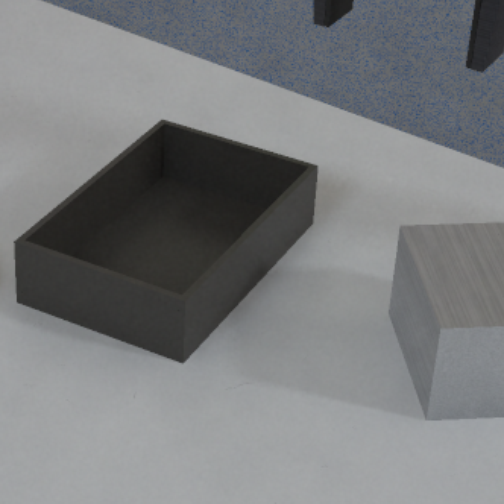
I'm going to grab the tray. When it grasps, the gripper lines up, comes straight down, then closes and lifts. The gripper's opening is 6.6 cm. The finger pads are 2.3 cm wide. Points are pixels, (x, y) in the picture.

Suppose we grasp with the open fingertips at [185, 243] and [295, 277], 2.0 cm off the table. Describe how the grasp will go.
It's held firmly, and lifts cleanly.
